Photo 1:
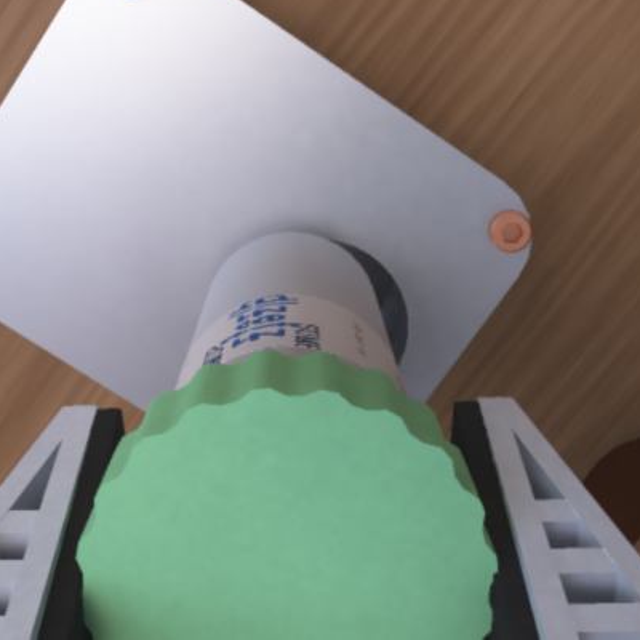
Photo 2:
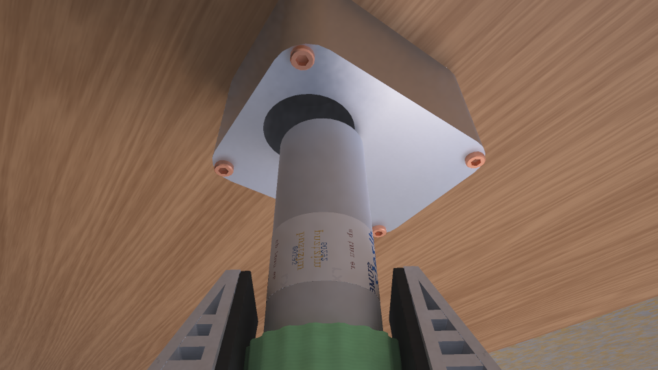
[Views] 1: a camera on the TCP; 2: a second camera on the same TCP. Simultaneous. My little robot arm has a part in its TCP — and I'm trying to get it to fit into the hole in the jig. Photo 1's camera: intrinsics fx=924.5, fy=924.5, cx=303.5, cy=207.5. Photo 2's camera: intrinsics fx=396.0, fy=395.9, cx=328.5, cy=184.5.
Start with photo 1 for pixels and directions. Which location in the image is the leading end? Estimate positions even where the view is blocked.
(291, 313)
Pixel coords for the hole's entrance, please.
(317, 328)
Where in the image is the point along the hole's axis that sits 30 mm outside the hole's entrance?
(322, 405)
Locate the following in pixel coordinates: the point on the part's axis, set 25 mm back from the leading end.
(290, 374)
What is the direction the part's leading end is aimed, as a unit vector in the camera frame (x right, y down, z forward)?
[-0.01, -0.18, 0.98]
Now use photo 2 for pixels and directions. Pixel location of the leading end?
(321, 148)
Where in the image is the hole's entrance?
(309, 131)
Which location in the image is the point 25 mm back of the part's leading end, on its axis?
(322, 213)
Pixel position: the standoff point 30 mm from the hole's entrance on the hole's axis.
(307, 209)
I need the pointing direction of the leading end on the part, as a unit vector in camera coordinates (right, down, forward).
[-0.02, -0.75, 0.66]
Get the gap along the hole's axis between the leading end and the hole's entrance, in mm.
3.8
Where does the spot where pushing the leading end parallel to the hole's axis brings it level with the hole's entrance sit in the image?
(321, 140)
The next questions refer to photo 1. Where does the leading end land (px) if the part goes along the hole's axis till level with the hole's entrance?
(291, 306)
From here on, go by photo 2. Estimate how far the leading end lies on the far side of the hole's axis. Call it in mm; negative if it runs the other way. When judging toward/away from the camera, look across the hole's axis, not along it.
+3.4
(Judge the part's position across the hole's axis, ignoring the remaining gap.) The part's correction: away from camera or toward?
Toward the camera.
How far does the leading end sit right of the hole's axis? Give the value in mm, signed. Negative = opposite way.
+3.9
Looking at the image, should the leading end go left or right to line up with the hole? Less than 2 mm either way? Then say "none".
Left
